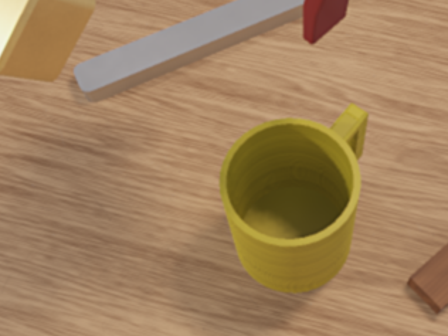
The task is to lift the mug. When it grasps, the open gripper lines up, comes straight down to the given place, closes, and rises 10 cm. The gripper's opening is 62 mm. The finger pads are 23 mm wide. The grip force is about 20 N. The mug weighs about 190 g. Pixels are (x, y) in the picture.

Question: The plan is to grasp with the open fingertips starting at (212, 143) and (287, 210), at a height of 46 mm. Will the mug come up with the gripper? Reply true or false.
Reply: true
